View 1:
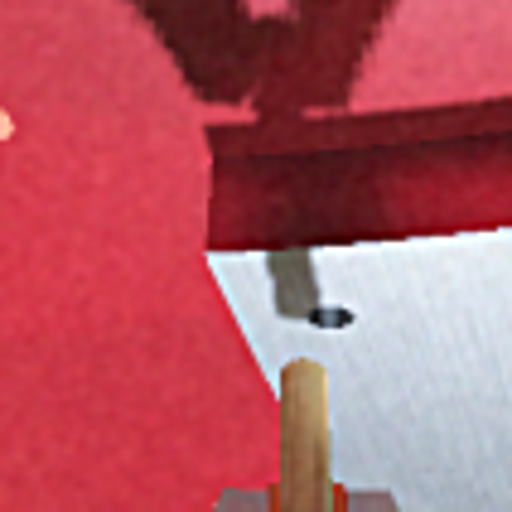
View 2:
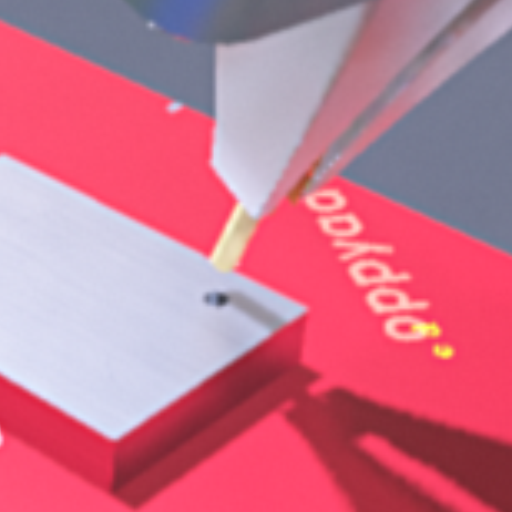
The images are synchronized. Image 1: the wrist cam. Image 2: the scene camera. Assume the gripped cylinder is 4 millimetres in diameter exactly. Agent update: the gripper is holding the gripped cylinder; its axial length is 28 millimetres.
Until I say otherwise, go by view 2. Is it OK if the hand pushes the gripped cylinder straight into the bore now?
Not yet. Tilt the gripped cylinder's rear end 15° left and 17° farther from the camera, pivoting on its leading end. Shift the gripped cylinder 0.1 cm left and 0.3 cm closer to the camera. Then guide it straight in.
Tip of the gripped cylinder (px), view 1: (303, 375)
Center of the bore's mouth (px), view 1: (330, 317)
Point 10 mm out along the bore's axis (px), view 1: (331, 413)
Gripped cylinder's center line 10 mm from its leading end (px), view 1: (305, 448)
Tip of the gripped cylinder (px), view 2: (223, 262)
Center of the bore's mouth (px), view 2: (216, 299)
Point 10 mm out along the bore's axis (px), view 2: (221, 246)
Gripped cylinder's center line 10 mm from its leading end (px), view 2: (243, 224)
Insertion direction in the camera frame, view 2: [-0.03, 0.78, 0.62]
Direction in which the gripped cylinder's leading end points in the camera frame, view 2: [-0.24, 0.52, 0.82]
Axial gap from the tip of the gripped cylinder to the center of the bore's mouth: 0.5 cm
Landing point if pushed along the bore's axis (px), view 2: (220, 289)
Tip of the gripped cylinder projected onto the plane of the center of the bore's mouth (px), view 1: (303, 326)
